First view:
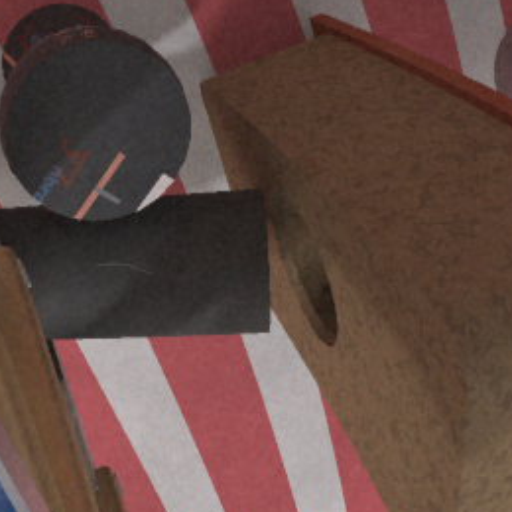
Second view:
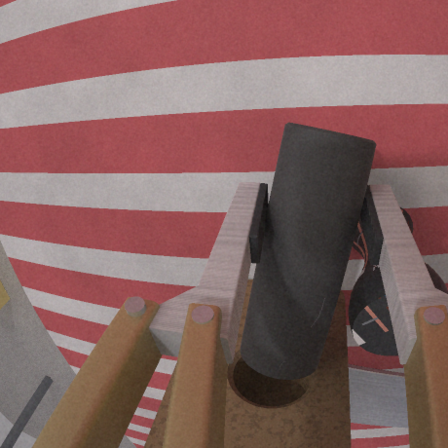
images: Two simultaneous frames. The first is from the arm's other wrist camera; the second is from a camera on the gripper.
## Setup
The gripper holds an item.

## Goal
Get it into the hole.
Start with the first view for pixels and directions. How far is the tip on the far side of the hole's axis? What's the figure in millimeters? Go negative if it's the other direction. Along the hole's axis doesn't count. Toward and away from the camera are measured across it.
1.7

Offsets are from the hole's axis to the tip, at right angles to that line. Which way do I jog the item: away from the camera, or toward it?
toward

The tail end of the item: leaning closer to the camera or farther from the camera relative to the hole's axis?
farther

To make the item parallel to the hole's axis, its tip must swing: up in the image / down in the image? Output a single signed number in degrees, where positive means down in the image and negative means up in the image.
-18

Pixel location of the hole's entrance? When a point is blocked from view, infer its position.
[302, 268]

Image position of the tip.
[266, 260]

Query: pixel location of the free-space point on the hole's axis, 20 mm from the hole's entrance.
[214, 303]

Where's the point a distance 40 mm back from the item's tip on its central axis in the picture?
[80, 270]

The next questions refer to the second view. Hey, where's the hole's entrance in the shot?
[272, 371]

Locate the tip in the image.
[279, 354]

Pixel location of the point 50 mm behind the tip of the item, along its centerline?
[308, 232]

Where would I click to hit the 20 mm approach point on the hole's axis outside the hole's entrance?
[270, 339]

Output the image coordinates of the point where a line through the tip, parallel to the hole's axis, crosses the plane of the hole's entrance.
[280, 363]

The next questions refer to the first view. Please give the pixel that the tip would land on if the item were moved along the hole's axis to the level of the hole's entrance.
[293, 249]
